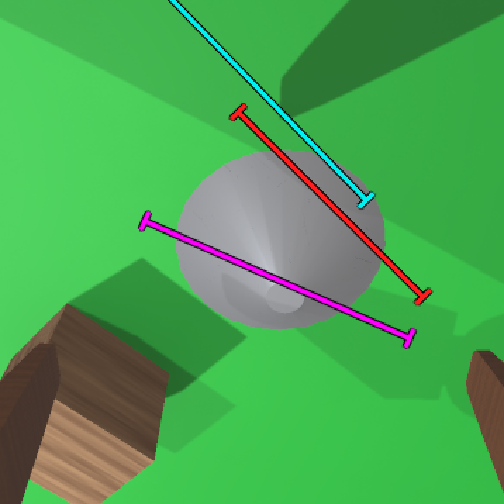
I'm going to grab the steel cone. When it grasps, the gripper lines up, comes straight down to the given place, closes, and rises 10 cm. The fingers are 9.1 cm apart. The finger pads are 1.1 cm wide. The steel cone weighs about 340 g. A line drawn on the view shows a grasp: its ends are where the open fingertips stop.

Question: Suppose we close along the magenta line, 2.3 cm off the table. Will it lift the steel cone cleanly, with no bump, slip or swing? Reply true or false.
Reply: false
